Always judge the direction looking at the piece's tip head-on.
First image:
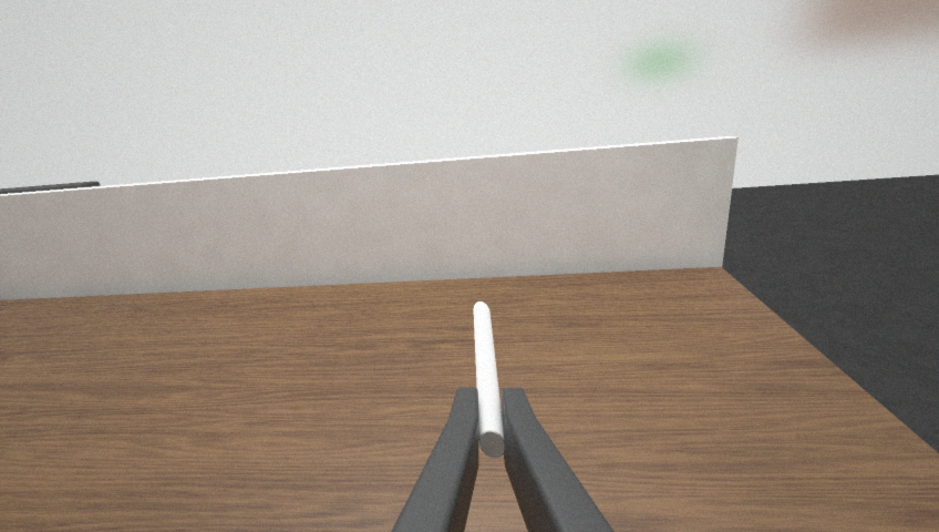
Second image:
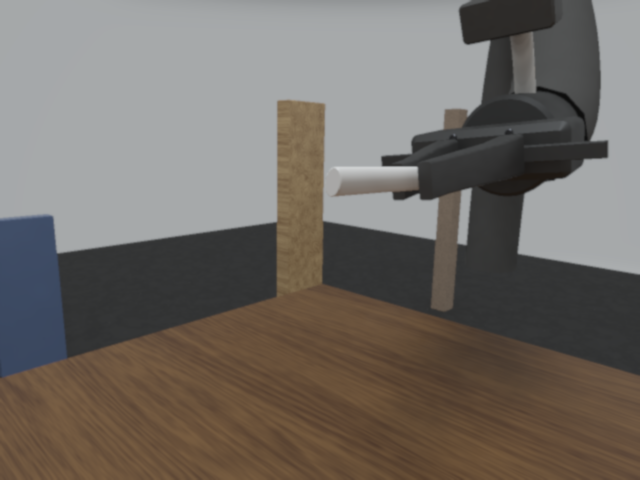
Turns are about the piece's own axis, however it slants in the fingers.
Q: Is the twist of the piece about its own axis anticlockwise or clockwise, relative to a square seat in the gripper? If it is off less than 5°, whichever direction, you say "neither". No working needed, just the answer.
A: Clockwise
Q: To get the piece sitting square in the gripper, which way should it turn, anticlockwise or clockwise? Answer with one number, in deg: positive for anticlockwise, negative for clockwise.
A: +16
